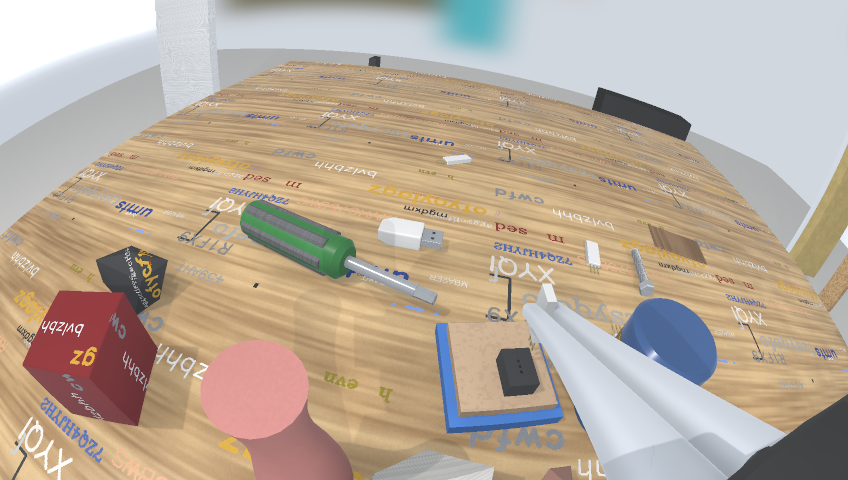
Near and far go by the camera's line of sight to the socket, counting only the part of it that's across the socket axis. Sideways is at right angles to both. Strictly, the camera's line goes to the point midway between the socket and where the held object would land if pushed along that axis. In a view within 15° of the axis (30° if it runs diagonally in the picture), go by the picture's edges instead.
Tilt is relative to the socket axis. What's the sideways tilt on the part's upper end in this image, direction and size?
Left, 5°
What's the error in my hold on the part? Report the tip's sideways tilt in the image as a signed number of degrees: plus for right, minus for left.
5°
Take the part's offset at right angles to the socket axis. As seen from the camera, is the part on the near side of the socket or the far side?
far
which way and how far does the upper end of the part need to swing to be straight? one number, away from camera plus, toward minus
+5°
